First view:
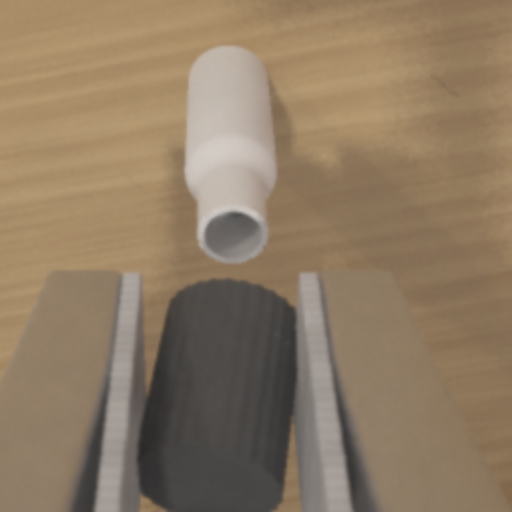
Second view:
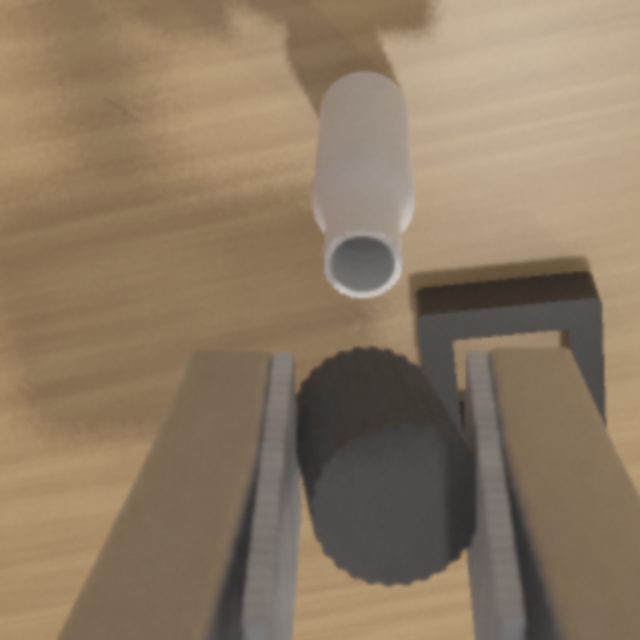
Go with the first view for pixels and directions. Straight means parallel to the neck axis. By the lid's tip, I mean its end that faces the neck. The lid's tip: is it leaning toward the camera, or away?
toward
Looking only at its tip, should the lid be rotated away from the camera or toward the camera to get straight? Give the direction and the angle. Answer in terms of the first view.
Away from the camera, 14.5°
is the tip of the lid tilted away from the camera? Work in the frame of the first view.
no
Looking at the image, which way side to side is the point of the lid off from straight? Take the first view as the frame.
Right
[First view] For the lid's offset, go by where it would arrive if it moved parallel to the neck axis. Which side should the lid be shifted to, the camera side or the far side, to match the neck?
The far side, 5.1 mm.
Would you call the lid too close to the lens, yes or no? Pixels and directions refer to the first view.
Yes
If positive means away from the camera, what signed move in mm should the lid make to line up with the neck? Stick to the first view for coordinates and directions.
+5.1 mm
